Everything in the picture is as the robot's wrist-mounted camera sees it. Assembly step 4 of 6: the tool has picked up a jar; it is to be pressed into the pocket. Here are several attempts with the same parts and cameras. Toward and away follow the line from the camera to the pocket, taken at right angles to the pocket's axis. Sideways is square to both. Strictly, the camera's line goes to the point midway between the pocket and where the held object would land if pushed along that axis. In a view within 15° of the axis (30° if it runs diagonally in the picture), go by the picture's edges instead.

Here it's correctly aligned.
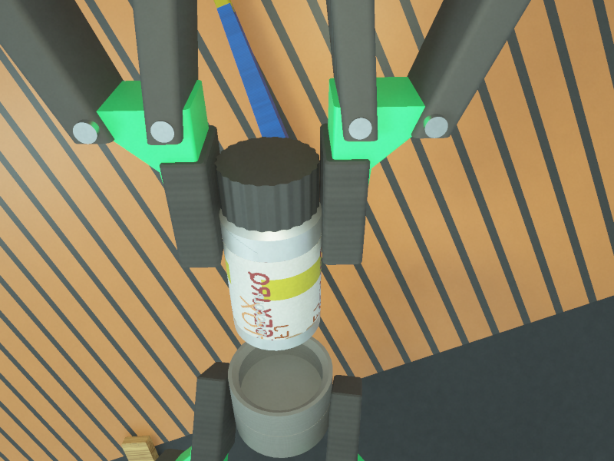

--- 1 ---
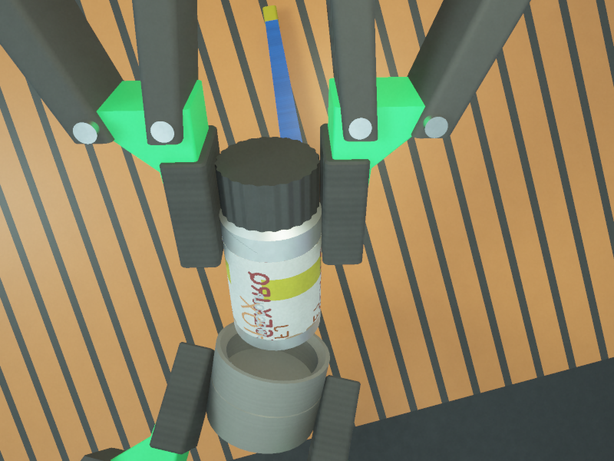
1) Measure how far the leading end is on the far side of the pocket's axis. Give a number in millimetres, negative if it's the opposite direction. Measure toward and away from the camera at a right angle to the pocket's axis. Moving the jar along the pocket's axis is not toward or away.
2.5

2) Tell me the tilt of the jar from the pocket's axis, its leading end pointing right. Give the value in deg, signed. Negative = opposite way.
10
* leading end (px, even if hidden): (277, 321)
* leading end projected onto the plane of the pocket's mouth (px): (273, 342)
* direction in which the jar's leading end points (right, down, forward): [0.01, 0.81, 0.59]

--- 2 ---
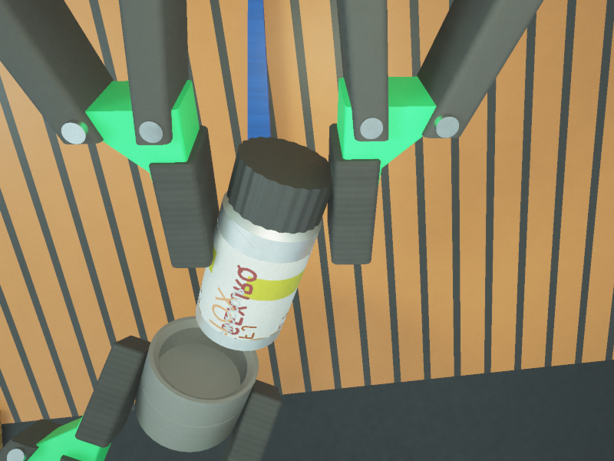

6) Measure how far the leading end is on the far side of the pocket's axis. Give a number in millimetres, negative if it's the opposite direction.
0.8

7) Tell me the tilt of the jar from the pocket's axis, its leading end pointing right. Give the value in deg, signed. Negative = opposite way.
3
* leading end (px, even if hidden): (238, 321)
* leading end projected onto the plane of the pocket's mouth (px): (222, 359)
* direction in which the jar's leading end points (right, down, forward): [-0.30, 0.79, 0.53]

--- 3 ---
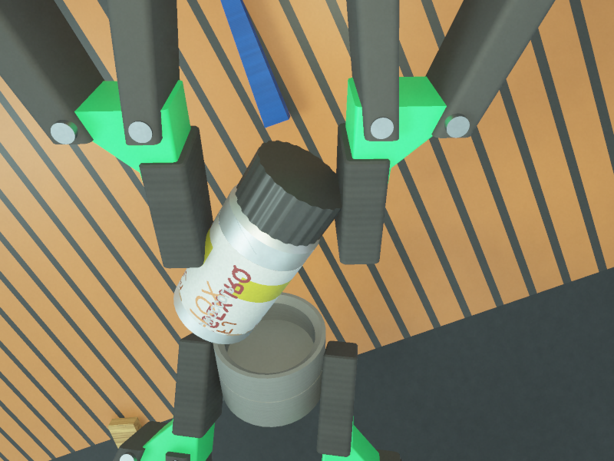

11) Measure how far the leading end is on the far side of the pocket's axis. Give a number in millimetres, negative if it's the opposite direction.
4.1

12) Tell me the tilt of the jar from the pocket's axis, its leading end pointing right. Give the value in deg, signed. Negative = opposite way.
-29
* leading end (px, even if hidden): (213, 310)
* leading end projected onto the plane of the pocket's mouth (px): (216, 329)
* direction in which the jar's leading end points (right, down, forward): [-0.50, 0.69, 0.53]

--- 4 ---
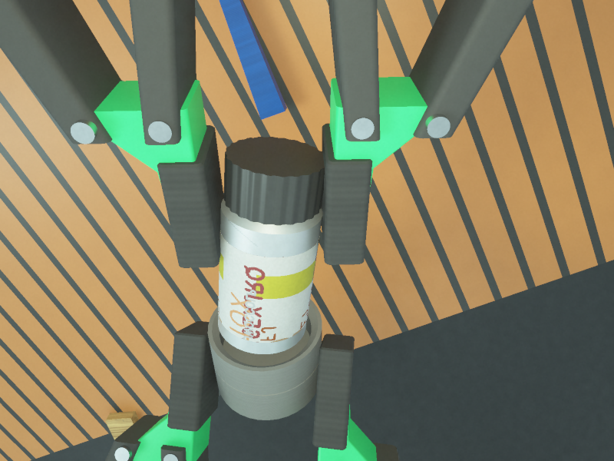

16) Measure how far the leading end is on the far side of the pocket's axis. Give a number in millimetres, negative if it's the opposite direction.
-2.9

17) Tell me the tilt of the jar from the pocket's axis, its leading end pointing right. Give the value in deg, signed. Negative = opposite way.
-8
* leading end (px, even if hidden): (261, 327)
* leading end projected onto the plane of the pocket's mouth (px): (262, 331)
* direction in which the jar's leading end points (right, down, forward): [-0.11, 0.85, 0.51]

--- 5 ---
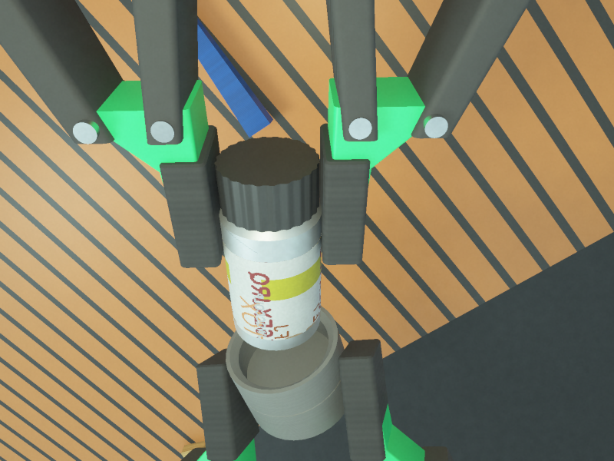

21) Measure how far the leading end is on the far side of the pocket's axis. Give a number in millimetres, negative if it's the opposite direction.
4.9

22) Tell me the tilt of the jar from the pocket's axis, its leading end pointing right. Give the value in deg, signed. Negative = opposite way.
-13
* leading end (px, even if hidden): (277, 321)
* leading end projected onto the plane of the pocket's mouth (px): (281, 328)
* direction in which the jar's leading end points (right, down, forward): [0.01, 0.81, 0.59]

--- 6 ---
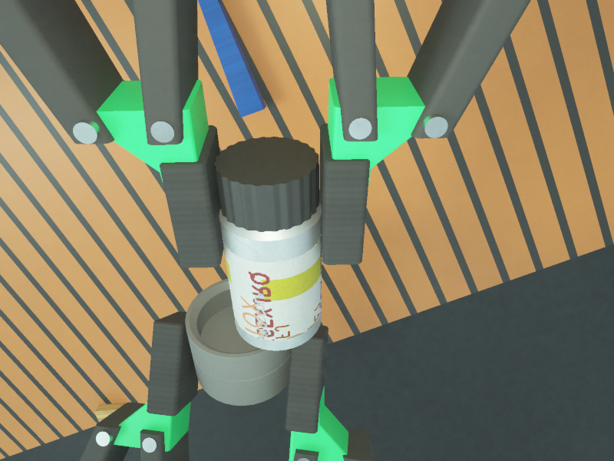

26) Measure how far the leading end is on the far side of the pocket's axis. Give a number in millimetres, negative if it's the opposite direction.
-8.1

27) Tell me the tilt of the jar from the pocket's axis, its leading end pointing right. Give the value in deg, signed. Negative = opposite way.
0
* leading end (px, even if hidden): (278, 321)
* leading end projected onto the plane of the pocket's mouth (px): (279, 328)
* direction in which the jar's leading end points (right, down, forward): [0.02, 0.81, 0.59]

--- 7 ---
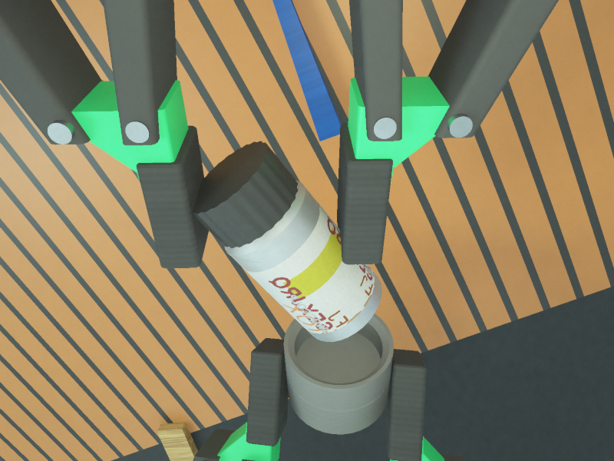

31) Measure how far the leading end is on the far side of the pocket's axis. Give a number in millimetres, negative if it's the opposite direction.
0.0

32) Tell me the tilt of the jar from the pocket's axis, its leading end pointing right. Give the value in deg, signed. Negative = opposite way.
33
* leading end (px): (346, 307)
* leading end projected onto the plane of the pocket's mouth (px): (346, 341)
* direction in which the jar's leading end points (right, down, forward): [0.57, 0.66, 0.50]
